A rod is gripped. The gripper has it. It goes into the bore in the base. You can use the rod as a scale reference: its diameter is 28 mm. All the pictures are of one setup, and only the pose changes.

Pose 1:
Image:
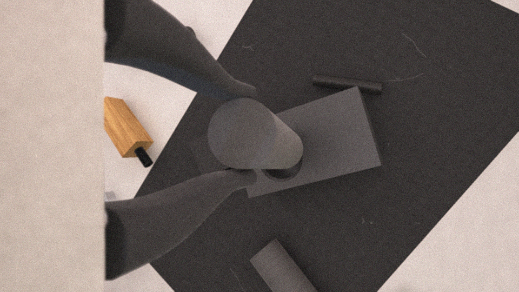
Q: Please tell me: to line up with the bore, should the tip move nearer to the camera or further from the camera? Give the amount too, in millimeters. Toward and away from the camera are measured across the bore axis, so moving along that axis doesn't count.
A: 4.1 mm further
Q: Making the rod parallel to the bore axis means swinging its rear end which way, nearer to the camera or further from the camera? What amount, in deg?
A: 9° further
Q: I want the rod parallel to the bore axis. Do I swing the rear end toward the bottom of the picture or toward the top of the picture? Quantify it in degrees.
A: 3° down
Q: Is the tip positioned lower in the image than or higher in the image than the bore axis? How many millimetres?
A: 6.7 mm higher
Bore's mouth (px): (279, 158)
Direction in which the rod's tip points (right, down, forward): [0.22, 0.08, 0.97]

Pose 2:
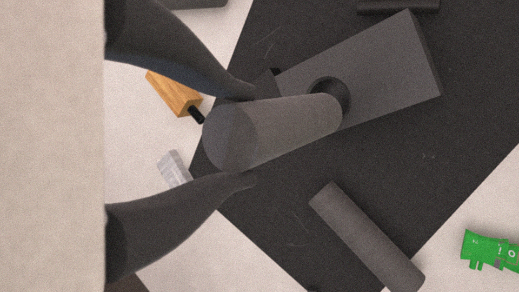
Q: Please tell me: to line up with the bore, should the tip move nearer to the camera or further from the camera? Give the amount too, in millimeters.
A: 1.6 mm nearer
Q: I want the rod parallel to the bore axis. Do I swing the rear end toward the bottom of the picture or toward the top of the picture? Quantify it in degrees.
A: 1° down
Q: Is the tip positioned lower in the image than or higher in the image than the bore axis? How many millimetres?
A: 7.5 mm lower
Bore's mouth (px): (327, 101)
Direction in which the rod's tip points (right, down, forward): [0.52, -0.18, 0.83]

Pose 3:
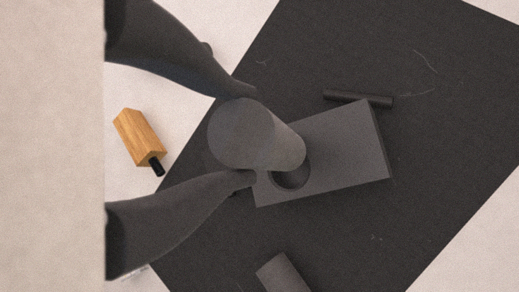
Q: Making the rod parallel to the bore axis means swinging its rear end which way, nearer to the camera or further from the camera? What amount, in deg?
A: 10° further
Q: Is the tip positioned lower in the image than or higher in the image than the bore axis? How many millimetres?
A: 12.0 mm higher
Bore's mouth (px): (288, 168)
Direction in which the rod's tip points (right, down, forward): [0.25, 0.09, 0.96]

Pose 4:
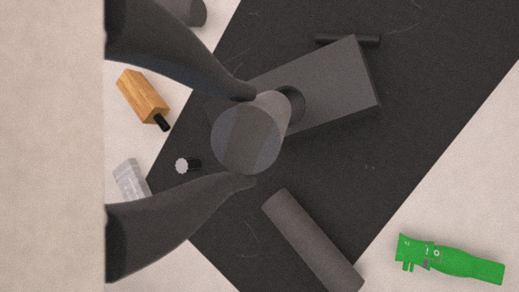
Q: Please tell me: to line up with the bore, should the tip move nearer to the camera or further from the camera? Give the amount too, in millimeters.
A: 1.9 mm further
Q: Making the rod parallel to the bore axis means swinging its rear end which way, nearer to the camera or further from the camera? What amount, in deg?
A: 20° further
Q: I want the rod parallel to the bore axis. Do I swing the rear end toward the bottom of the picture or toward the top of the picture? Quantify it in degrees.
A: 7° up
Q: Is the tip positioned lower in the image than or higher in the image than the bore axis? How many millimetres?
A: 5.1 mm lower
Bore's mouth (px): (285, 107)
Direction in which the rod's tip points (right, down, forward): [0.12, -0.22, 0.97]

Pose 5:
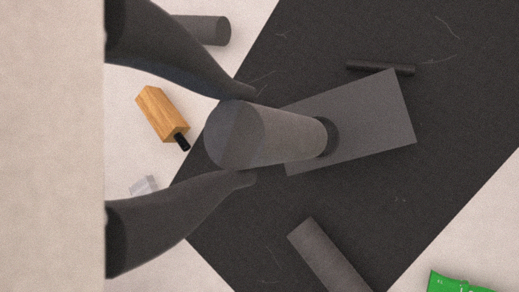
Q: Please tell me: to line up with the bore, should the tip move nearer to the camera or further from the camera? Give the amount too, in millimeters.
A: 0.0 mm
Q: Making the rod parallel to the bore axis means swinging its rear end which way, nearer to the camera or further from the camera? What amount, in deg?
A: 0°
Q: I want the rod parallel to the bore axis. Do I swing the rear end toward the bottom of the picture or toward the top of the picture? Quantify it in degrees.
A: 0°
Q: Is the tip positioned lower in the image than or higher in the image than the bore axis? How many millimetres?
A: 0.0 mm
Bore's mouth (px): (317, 138)
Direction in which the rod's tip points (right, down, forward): [0.42, -0.01, 0.91]

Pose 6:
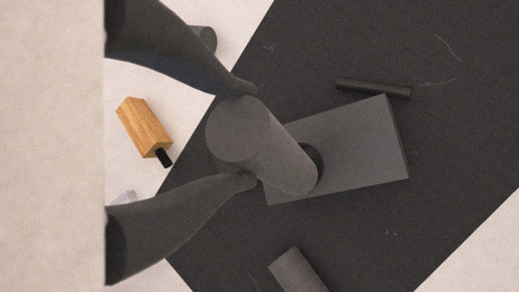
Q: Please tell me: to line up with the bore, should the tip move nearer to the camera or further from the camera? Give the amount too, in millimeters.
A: 2.2 mm nearer
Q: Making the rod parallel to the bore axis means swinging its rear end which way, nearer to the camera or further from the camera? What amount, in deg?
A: 9° further
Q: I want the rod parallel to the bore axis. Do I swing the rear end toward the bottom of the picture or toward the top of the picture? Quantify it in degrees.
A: 15° down
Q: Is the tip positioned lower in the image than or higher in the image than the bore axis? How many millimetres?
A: 5.0 mm lower
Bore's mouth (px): (300, 166)
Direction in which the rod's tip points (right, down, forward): [0.33, 0.28, 0.90]

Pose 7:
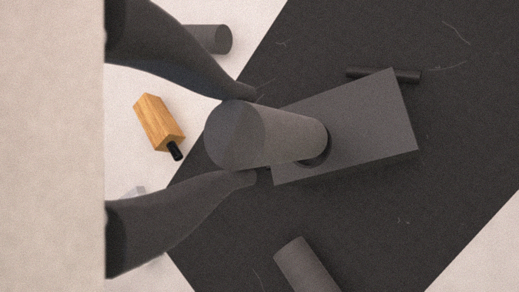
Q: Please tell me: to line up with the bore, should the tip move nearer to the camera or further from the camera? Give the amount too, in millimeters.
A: 1.3 mm nearer
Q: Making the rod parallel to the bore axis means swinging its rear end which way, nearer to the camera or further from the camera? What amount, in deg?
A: 6° further
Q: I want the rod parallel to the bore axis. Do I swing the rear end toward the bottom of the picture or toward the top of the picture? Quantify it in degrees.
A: 6° up
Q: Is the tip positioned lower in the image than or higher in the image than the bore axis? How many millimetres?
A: 3.7 mm higher
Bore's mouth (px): (308, 144)
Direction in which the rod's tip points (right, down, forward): [0.42, -0.01, 0.91]
